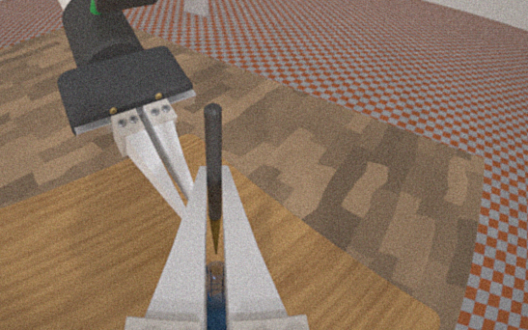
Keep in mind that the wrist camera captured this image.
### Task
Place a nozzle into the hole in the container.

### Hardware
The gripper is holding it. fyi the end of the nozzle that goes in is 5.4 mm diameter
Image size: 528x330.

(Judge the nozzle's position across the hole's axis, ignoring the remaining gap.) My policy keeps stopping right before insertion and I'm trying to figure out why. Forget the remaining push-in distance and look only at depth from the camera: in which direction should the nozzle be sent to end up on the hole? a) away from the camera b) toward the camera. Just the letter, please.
b
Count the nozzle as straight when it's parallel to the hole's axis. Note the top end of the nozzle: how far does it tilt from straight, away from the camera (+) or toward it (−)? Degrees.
-3°
